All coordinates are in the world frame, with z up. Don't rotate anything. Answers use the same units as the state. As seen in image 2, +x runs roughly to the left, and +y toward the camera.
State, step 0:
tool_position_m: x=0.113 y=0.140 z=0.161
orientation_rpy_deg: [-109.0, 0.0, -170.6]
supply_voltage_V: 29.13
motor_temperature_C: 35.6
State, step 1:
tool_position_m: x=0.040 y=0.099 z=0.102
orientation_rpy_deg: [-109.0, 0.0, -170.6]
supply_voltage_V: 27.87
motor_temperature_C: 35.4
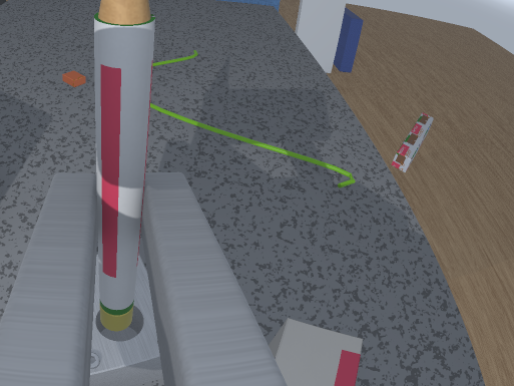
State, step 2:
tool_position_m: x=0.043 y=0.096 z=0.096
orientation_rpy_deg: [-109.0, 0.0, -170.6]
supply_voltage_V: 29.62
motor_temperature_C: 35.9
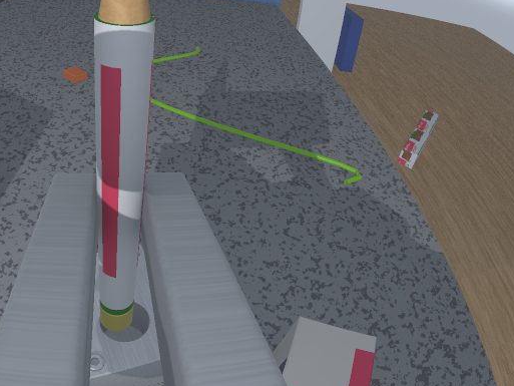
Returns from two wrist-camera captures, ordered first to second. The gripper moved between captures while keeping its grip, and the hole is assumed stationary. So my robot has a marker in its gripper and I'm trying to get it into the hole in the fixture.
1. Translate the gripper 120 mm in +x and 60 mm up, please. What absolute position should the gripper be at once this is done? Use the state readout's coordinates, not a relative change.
x=0.163 y=0.096 z=0.156
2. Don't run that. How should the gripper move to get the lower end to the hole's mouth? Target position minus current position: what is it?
x=-0.003 y=-0.002 z=-0.004
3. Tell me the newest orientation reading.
[-109.0, 0.0, -170.6]
